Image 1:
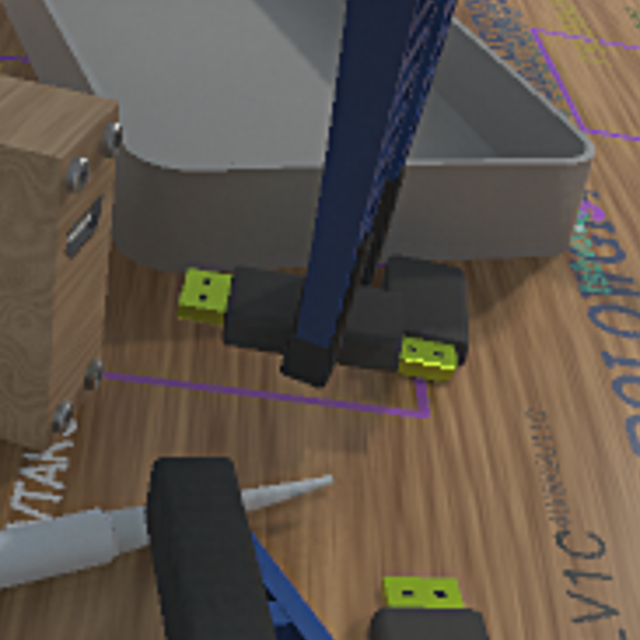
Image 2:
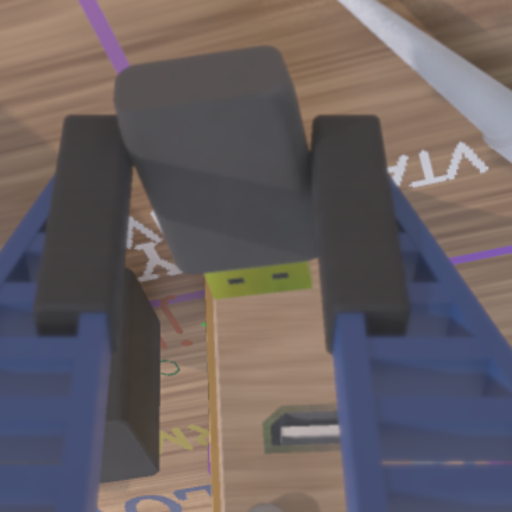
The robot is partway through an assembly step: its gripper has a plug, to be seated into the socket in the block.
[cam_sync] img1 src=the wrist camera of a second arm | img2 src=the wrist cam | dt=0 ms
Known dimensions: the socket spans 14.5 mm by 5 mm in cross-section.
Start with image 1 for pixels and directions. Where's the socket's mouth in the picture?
(83, 229)

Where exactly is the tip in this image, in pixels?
(181, 296)

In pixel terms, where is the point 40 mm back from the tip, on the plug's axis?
(388, 330)

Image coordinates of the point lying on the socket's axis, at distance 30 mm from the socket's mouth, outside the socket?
(238, 272)

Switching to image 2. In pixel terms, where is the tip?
(263, 281)

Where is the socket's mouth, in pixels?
(320, 427)

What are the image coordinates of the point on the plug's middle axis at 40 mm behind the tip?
(201, 90)

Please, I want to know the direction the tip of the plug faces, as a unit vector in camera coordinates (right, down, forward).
[0.20, 0.67, 0.72]

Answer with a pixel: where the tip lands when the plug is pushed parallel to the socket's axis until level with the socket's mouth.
(259, 347)

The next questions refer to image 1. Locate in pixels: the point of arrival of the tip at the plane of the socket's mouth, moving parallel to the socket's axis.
(96, 271)

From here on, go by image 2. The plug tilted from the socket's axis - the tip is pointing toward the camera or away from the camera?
away

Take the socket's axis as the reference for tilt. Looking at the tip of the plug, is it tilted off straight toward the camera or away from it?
Away

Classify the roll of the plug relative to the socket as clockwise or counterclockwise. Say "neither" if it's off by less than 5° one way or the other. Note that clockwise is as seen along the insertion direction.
neither

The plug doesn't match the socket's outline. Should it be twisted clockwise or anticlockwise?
anticlockwise

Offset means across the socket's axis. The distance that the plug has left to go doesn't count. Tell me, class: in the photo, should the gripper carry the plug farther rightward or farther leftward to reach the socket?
It should carry it farther rightward.

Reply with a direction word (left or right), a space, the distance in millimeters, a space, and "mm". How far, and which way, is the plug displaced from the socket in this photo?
left 10.2 mm

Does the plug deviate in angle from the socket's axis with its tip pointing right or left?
right

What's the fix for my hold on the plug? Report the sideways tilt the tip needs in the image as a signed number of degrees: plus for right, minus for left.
-12°

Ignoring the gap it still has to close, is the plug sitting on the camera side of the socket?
No

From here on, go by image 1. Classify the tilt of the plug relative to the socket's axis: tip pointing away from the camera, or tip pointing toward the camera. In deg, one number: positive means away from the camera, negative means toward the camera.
-10

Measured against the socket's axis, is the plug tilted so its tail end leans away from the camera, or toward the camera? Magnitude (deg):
away, 10°
